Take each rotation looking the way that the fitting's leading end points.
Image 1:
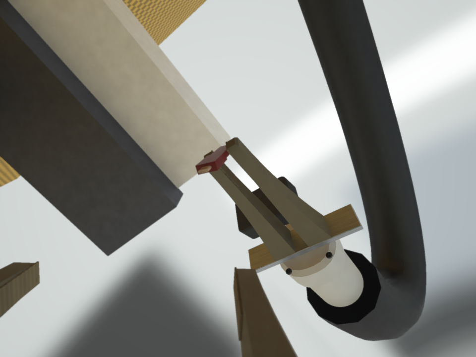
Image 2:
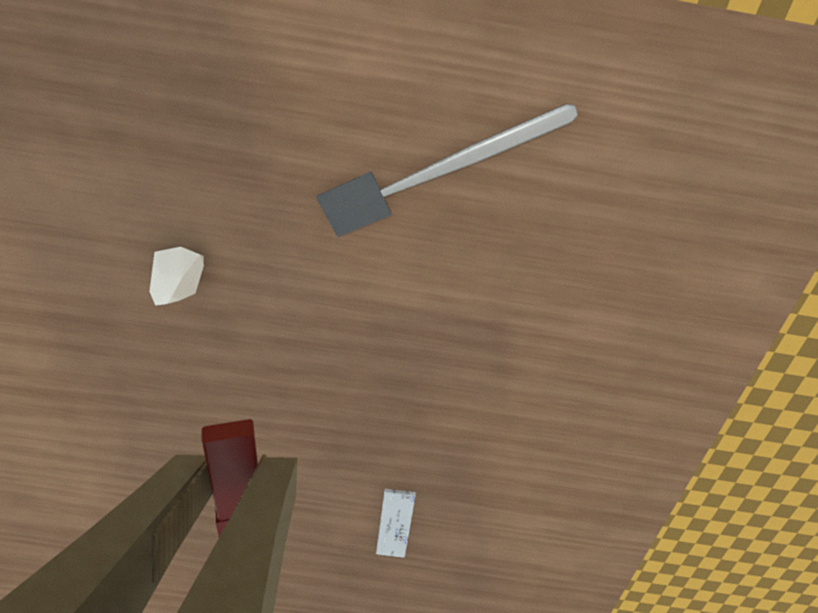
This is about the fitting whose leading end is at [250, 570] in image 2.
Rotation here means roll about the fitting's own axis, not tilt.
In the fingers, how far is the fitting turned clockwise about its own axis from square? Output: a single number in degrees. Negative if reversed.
-16

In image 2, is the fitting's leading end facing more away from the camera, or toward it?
Away

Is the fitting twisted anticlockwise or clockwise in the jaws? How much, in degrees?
Anticlockwise, 16°
